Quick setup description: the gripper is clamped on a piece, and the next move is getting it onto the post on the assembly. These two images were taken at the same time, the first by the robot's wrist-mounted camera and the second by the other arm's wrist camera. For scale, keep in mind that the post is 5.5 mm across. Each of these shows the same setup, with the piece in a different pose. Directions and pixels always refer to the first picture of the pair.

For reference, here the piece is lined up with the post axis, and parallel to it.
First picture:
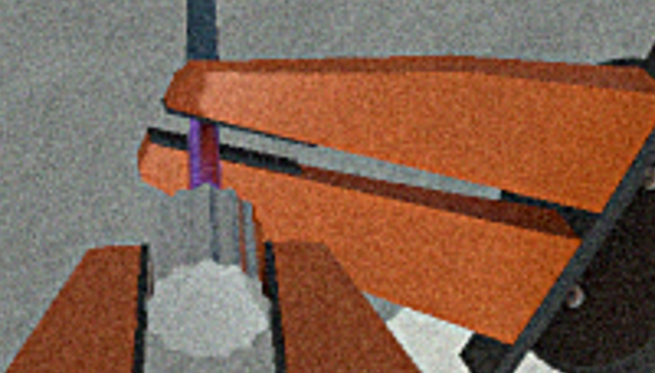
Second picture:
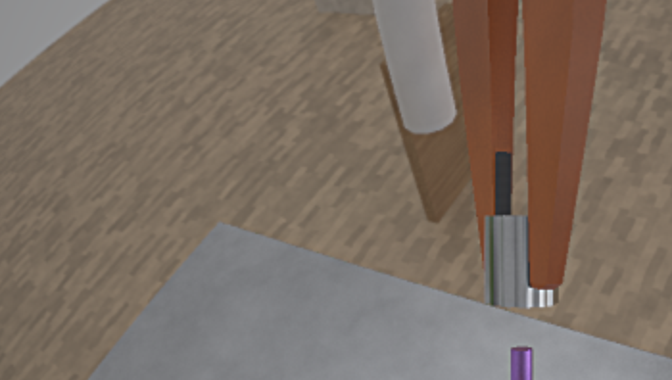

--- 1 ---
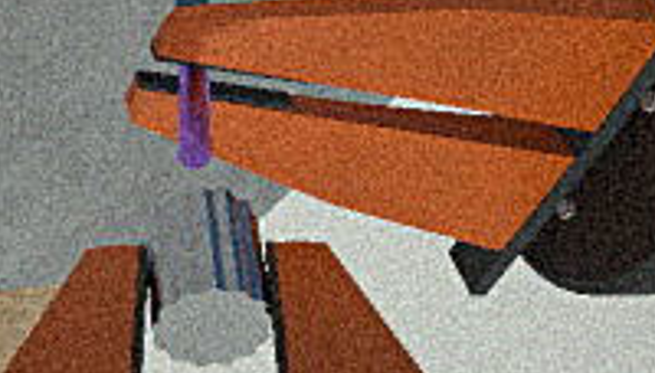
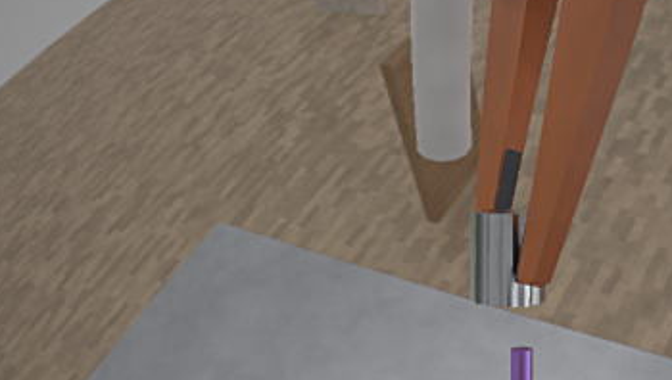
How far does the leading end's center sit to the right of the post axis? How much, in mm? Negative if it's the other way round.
1
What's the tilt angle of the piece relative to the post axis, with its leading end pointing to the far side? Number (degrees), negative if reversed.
-1
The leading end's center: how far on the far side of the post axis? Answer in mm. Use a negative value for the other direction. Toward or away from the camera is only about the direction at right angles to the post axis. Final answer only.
4
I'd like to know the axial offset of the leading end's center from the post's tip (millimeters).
13 mm

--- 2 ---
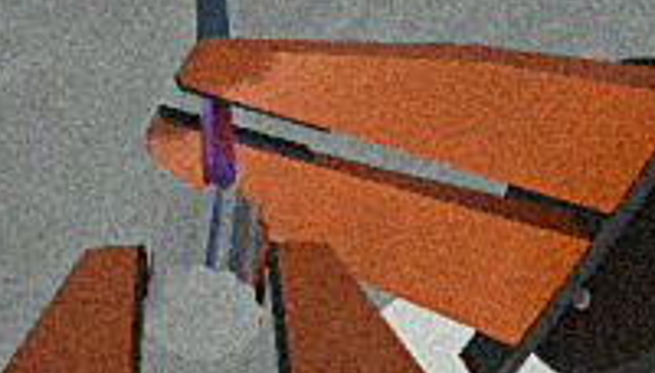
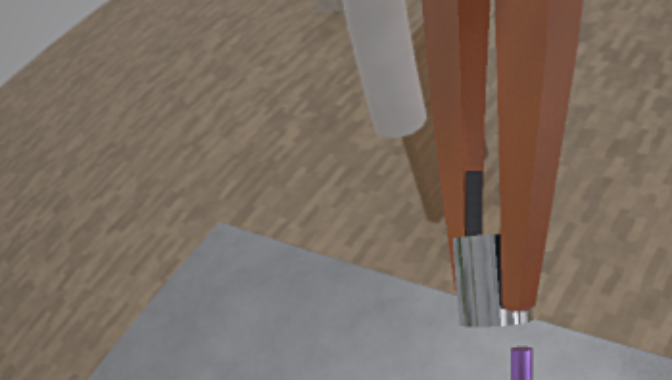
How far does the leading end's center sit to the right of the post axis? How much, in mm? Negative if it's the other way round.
-1
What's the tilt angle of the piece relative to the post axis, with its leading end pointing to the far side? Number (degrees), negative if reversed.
-2
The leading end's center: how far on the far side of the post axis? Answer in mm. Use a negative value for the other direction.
6
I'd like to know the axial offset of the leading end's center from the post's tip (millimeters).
7 mm
